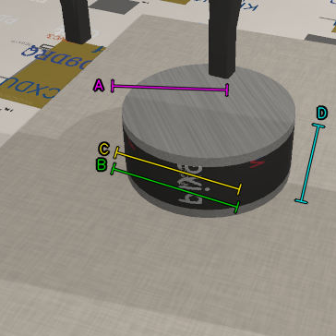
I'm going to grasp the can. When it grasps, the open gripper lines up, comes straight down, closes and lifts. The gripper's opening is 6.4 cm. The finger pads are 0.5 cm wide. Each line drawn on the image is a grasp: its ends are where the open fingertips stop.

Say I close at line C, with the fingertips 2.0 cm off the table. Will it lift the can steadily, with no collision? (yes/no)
no
